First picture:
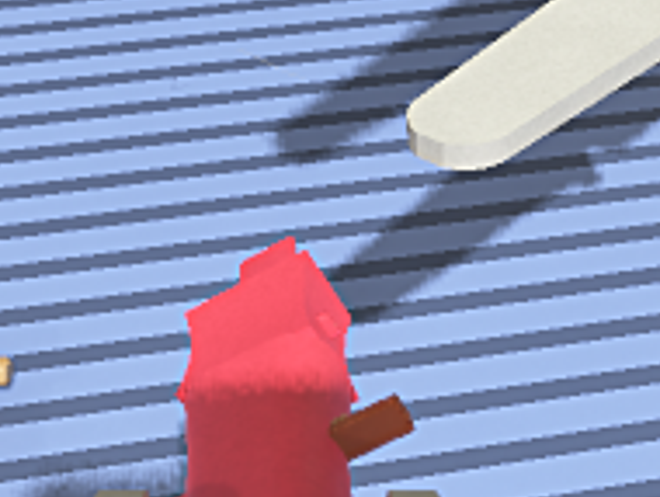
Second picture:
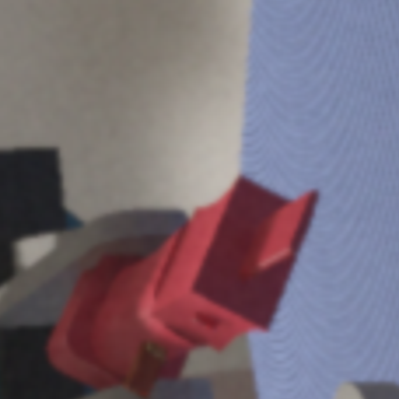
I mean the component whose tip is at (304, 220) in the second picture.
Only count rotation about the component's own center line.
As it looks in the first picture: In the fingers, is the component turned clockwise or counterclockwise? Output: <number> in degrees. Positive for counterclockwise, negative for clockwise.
31
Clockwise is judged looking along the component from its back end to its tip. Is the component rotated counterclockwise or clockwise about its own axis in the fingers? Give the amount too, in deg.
counterclockwise, 31°
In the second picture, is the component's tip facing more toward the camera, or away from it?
toward
